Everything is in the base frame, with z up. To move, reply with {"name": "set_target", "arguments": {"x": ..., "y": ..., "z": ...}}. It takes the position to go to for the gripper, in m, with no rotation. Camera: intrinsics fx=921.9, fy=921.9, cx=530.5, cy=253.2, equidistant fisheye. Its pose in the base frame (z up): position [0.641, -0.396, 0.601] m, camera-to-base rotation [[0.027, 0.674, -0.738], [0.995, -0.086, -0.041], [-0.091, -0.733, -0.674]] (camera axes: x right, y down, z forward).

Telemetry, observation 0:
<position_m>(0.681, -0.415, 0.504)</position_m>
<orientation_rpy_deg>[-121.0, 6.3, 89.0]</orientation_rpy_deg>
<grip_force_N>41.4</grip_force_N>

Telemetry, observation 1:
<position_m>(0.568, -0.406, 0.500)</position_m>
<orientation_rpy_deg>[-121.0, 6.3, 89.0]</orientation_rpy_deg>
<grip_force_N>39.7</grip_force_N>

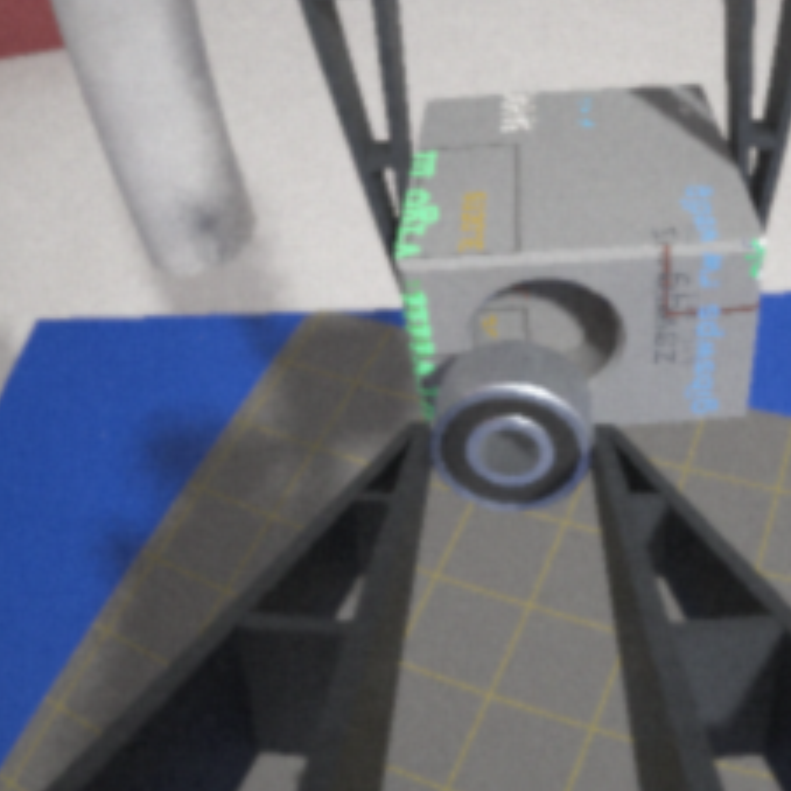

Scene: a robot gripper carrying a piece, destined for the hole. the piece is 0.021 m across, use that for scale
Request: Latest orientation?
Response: [-121.0, 6.3, 89.0]
